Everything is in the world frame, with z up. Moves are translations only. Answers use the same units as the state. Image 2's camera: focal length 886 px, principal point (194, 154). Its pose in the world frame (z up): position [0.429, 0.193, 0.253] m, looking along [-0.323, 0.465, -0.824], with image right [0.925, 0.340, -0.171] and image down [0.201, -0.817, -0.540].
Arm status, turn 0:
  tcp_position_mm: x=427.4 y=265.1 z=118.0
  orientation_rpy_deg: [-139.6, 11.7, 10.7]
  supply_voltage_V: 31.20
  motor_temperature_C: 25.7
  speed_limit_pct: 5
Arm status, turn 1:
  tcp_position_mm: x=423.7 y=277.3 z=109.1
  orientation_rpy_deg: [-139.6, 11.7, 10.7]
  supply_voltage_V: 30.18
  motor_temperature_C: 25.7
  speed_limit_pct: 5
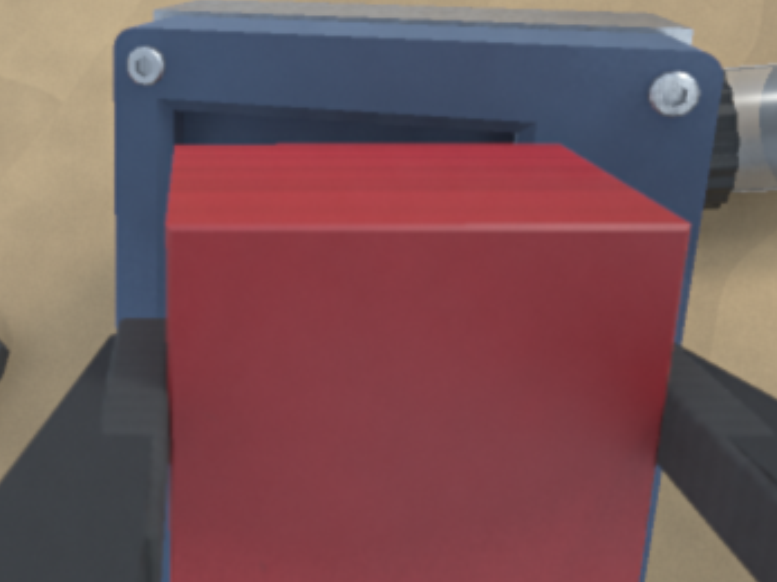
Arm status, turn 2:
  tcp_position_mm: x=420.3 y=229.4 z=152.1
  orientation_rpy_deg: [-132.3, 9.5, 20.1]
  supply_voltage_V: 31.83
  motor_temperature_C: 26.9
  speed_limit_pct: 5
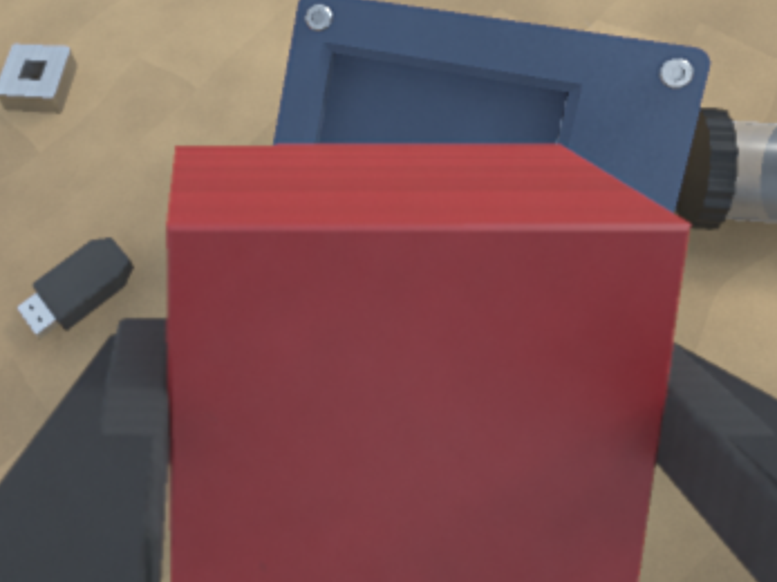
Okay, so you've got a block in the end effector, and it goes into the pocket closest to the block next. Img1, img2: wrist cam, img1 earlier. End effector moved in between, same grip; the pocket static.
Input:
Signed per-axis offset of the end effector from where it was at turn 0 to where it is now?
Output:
x=-7.1 y=-35.7 z=34.1
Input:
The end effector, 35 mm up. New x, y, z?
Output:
x=420.3 y=229.4 z=187.1
